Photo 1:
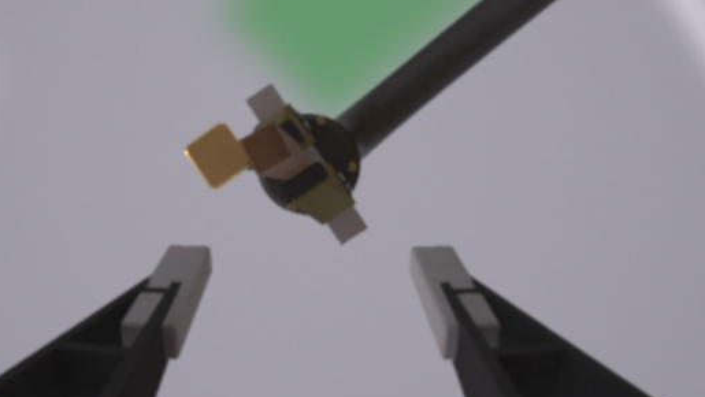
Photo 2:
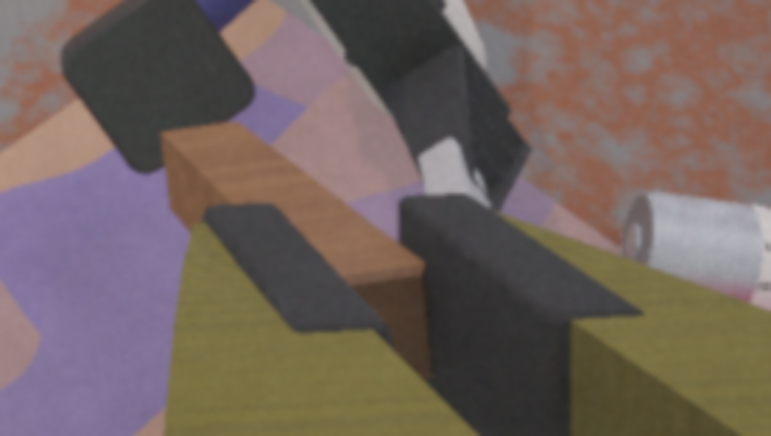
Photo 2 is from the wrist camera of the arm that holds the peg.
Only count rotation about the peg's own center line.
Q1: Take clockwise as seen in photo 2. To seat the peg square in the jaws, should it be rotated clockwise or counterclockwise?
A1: clockwise

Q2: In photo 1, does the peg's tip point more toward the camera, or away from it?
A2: toward

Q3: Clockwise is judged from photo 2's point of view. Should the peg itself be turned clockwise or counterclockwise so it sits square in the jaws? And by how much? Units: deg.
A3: 5 deg clockwise
